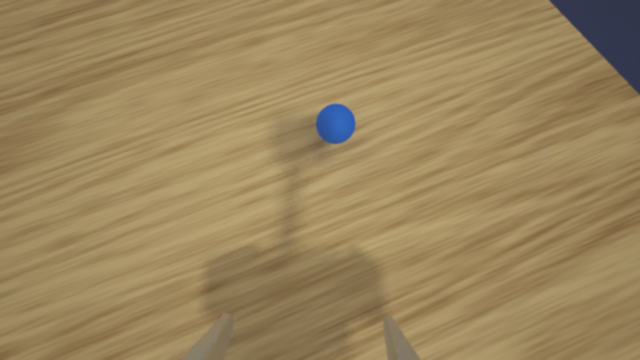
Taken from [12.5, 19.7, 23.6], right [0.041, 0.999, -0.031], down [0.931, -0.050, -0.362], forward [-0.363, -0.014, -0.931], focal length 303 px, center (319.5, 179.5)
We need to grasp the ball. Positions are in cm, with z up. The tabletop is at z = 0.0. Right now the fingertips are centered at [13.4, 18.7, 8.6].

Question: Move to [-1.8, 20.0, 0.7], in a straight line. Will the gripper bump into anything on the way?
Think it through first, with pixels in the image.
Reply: Path of the gripper's tip: [307, 321] to [324, 122]
Height above the table: 8.6 cm to 0.7 cm
Nothing is in the way.
Answer: No
